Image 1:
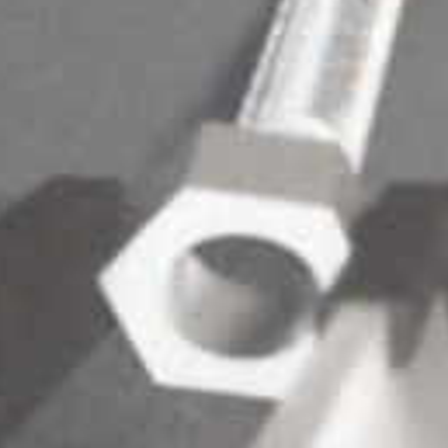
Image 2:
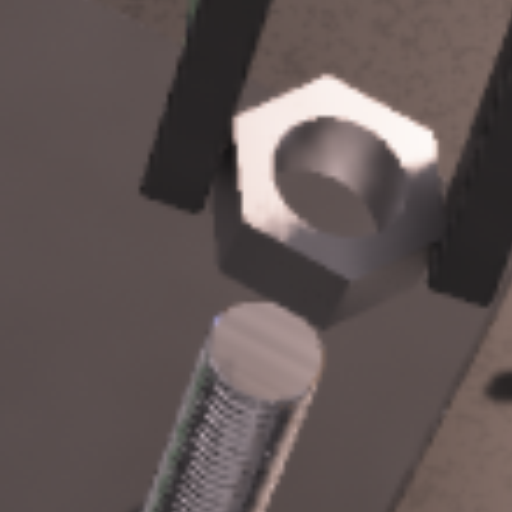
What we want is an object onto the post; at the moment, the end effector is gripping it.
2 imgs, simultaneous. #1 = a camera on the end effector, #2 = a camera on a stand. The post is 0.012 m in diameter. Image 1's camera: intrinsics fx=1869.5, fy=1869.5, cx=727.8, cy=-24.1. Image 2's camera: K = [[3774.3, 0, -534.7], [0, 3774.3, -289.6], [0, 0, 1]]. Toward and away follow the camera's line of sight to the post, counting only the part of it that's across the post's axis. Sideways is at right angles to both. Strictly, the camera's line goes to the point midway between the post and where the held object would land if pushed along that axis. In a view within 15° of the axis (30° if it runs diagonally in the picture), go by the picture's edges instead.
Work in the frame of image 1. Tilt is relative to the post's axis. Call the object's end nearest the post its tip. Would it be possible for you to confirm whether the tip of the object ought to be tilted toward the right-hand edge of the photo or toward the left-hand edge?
It ought to be tilted toward the right-hand edge.

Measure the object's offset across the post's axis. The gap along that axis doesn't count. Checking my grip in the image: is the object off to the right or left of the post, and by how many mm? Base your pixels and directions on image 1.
Left, 1.4 mm

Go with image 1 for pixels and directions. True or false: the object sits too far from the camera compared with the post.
False

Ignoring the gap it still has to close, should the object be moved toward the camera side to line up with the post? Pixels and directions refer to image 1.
No
